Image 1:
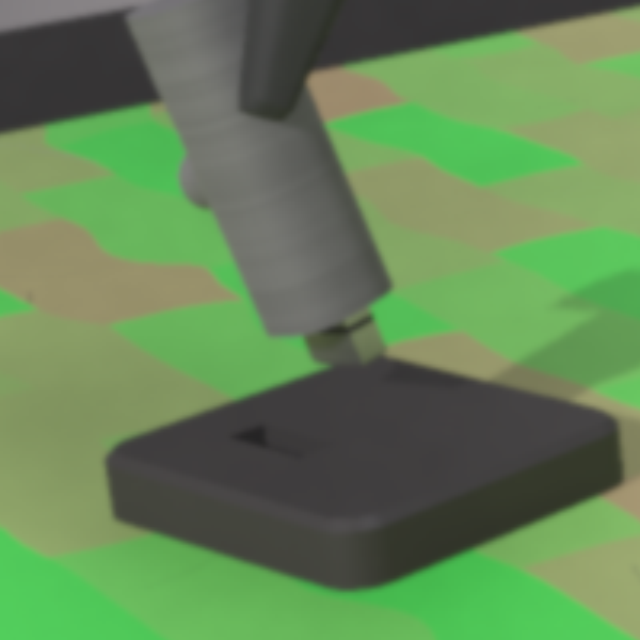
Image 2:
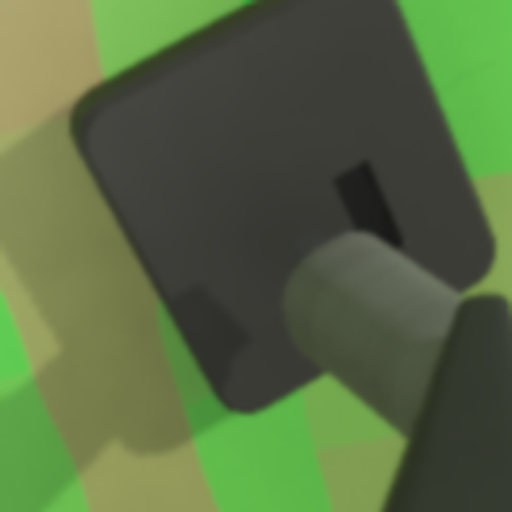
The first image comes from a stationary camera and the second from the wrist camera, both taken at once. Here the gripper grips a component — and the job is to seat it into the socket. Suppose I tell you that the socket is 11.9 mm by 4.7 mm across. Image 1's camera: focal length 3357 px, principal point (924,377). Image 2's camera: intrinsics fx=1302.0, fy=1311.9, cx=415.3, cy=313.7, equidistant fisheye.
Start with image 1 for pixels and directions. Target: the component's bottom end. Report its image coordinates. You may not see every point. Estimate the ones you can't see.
(351,357)
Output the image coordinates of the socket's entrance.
(281,440)
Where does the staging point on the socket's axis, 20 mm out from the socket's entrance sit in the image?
(256,255)
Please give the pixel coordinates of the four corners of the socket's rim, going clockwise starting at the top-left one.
(227,437), (264,423), (336,443), (299,457)
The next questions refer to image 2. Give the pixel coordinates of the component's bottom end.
(310,273)
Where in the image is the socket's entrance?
(369,212)
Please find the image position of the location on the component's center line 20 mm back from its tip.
(420,357)
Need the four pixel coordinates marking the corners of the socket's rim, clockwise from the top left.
(331,179), (367,158), (406,244), (371,265)
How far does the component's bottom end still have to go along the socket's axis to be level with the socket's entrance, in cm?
0.6 cm
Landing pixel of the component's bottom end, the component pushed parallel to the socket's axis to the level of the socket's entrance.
(293,254)
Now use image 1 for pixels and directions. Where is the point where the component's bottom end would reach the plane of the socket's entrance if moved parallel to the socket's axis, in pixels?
(357,413)
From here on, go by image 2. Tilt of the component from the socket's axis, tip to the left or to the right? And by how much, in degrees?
Left, 14°
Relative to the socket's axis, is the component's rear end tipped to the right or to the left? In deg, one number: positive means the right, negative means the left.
14
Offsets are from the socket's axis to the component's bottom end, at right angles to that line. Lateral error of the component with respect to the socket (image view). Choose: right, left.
Left
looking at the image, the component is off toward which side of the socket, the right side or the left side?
the left side
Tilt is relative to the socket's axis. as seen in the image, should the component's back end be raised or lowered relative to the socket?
it should be raised.
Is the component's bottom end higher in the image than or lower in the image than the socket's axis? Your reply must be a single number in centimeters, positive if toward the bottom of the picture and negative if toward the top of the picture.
0.4
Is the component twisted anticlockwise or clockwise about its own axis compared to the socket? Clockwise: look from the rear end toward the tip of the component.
Clockwise
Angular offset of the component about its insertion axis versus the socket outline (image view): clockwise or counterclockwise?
clockwise
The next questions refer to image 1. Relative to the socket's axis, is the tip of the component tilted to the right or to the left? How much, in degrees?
Right, 16°
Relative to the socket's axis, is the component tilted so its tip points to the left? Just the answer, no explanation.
No
